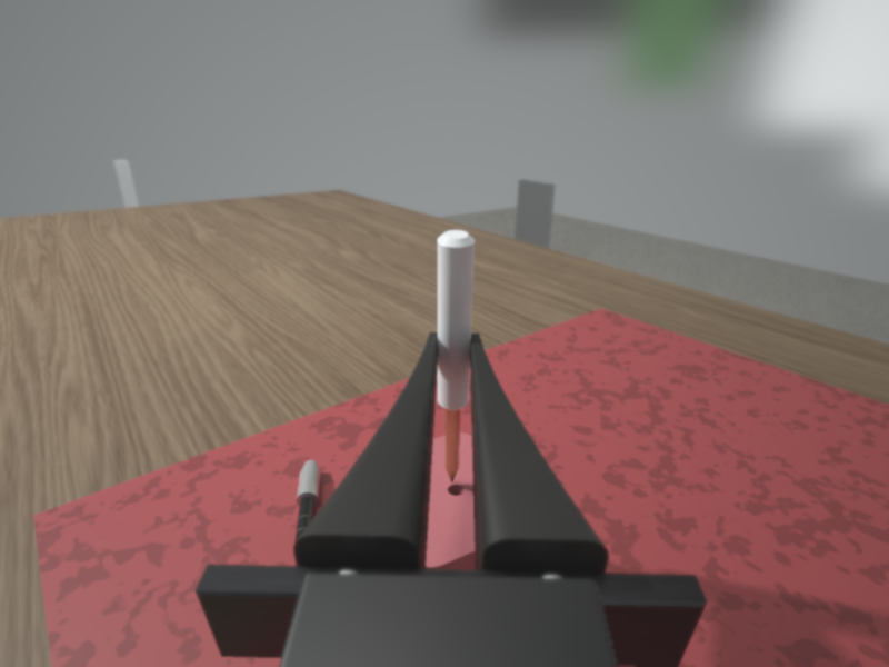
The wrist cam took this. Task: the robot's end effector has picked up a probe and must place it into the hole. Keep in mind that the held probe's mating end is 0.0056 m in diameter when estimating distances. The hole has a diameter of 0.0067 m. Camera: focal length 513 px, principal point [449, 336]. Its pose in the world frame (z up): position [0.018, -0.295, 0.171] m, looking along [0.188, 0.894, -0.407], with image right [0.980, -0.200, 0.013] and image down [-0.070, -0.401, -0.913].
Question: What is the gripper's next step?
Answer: Tilt the probe's rear end 7 degrees further from the camera, pivoting on its lower end. Move the probe 1.6 mm to the right and 3.4 mm nearer to the camera. Then slide it straight in.

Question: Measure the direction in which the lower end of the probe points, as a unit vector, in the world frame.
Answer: [0.03, 0.11, -0.99]

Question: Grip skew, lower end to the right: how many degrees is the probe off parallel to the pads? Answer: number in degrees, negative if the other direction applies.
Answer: 0

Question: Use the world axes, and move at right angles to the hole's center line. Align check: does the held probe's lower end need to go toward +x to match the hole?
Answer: Yes

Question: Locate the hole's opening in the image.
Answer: [455, 489]

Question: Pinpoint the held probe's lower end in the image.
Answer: [451, 481]

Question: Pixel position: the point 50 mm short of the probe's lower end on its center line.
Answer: [453, 381]

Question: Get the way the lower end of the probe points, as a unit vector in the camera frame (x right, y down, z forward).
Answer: [-0.01, 0.86, 0.51]

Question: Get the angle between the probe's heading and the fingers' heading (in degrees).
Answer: 90 degrees

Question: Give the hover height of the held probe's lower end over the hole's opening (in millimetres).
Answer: 1.1 mm

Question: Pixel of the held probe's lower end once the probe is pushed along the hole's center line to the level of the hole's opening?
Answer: [451, 484]

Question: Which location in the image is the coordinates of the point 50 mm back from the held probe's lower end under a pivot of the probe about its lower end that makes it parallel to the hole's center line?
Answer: [453, 372]

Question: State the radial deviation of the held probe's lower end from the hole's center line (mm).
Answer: 3.8 mm
